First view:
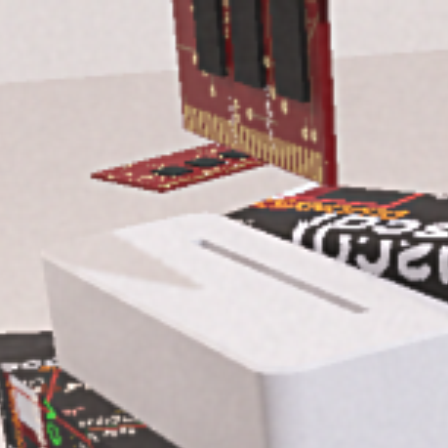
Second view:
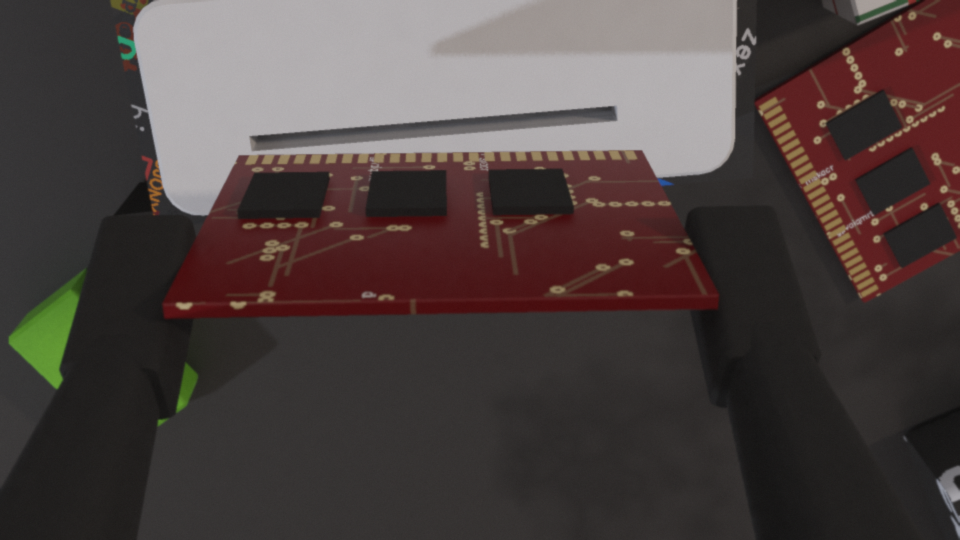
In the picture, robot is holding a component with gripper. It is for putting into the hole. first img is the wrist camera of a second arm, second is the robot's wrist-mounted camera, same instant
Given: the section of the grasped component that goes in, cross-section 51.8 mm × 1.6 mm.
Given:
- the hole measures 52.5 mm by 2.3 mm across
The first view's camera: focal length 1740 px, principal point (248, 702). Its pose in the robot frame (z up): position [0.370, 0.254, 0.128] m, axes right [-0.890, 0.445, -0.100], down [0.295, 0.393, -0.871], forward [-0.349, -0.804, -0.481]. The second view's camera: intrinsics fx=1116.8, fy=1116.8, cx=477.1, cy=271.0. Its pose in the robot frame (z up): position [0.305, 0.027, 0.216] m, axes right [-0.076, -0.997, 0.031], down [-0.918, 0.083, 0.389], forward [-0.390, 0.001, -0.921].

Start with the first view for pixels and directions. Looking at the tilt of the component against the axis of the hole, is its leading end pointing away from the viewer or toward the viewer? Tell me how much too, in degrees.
Toward, 0.5°
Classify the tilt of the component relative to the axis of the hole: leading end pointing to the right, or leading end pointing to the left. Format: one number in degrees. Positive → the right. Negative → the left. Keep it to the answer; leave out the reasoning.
-1.3
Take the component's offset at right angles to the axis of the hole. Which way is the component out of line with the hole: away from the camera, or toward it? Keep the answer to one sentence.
It is out of line away from the camera.
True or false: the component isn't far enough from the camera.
False
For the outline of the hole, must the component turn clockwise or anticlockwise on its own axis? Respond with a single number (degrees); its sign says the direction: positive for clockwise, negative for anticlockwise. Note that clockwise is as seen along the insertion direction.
-4.2
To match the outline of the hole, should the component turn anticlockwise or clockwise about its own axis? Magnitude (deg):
Anticlockwise, 4.2°
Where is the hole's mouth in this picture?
(272, 272)
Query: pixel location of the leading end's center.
(254, 156)
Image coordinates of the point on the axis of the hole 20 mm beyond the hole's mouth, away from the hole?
(259, 128)
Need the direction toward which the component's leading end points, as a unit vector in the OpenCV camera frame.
[0.08, 0.88, 0.47]
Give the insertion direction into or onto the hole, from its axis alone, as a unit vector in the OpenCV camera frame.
[0.10, 0.87, 0.48]
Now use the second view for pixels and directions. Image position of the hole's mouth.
(433, 128)
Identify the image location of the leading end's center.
(441, 157)
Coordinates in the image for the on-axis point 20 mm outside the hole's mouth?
(433, 171)
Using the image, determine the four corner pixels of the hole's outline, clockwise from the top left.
(249, 136), (617, 105), (617, 121), (251, 151)
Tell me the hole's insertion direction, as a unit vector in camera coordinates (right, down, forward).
[-0.03, -0.39, 0.92]
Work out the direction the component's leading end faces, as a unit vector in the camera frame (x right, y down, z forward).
[-0.03, -0.41, 0.91]
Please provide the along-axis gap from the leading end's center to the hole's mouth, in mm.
16.2 mm
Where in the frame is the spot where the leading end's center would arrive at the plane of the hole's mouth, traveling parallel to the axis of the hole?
(441, 124)
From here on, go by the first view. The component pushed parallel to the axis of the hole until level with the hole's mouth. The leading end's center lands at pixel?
(265, 272)
